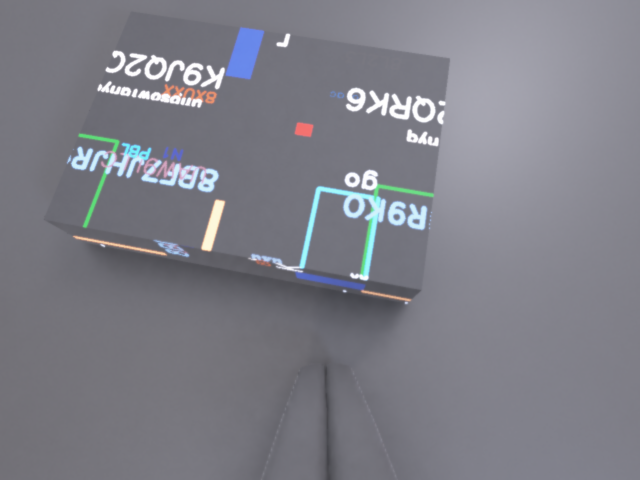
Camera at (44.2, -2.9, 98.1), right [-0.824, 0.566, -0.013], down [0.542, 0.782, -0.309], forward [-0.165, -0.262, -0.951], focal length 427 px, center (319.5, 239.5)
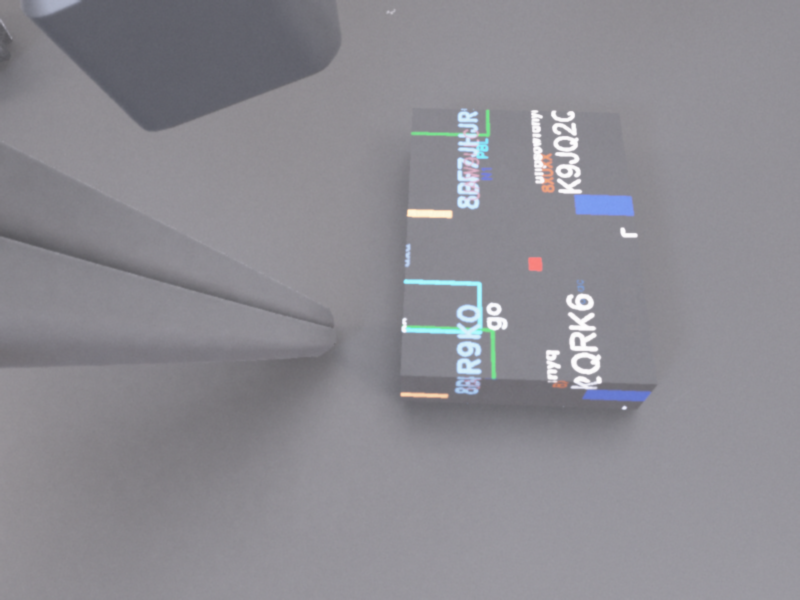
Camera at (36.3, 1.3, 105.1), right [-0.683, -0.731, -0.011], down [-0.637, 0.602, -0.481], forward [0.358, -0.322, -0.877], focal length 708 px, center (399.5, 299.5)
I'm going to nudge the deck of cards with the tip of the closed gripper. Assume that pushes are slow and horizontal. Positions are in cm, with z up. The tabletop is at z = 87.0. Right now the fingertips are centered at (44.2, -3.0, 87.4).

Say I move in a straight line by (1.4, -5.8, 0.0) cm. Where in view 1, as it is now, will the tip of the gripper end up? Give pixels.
(160, 217)

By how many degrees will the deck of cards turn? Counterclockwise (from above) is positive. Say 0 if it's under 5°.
-15
